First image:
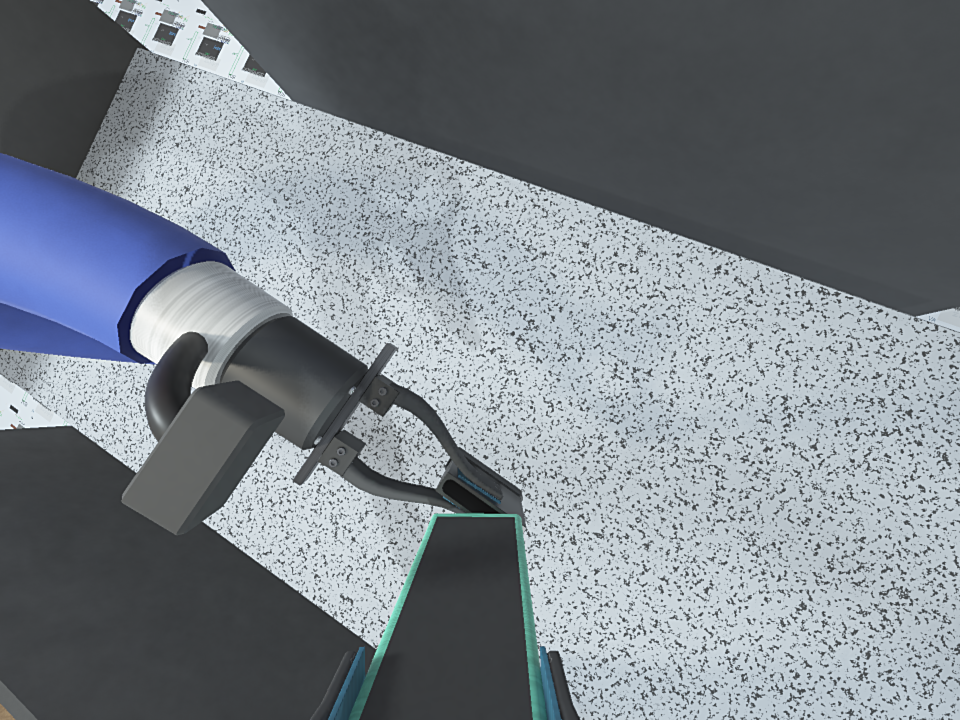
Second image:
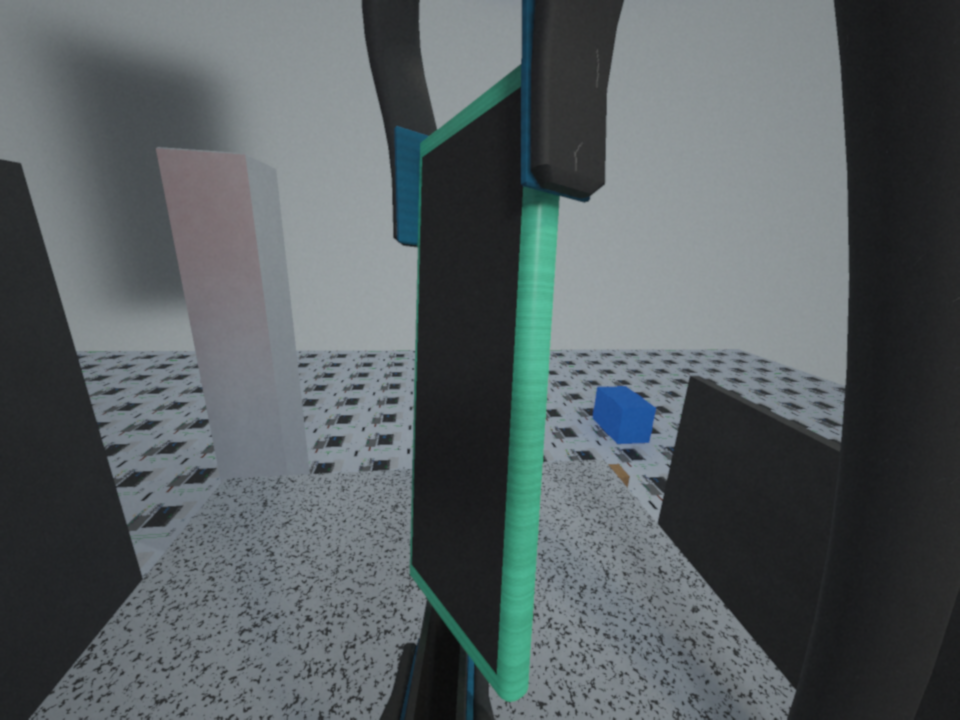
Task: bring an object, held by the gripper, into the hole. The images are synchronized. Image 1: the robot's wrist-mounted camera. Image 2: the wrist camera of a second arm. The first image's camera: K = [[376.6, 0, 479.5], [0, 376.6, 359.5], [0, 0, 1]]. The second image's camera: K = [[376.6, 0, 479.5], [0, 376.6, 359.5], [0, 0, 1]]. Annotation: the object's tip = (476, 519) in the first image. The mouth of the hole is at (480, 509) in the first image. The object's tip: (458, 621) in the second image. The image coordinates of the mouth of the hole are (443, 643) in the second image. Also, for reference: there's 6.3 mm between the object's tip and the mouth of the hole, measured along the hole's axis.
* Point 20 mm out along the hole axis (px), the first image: (479, 523)
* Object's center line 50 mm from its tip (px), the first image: (469, 570)
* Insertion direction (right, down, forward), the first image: [0.04, 0.03, 1.00]
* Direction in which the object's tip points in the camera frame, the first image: [0.05, -0.02, 1.00]
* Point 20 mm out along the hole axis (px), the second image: (442, 575)
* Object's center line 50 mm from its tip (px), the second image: (465, 441)
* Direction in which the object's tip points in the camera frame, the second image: [-0.04, 0.99, 0.11]
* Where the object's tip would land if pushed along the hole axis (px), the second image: (458, 642)
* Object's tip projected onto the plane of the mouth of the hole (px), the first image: (476, 515)

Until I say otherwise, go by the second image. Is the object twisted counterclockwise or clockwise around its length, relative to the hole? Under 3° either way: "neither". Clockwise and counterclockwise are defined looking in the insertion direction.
Counterclockwise

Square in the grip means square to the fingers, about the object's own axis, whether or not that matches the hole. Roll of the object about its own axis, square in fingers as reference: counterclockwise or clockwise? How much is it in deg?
0°

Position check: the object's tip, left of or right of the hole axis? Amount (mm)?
Right, 4 mm

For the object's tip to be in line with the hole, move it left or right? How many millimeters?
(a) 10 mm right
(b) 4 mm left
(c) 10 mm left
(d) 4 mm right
b

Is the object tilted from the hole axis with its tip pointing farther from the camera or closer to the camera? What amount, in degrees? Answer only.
Closer, 1°

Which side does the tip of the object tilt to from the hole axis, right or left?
Left
